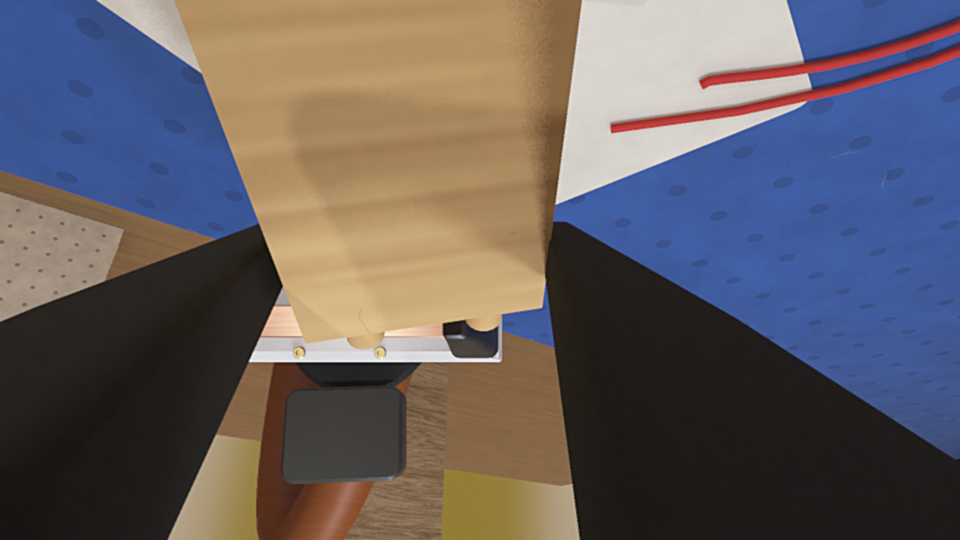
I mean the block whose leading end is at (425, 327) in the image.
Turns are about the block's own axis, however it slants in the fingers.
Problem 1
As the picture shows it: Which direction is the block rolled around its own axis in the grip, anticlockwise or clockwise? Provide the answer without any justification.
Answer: Anticlockwise
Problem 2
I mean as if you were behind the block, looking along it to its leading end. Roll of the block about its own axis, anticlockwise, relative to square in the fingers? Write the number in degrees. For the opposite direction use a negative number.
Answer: 11.7
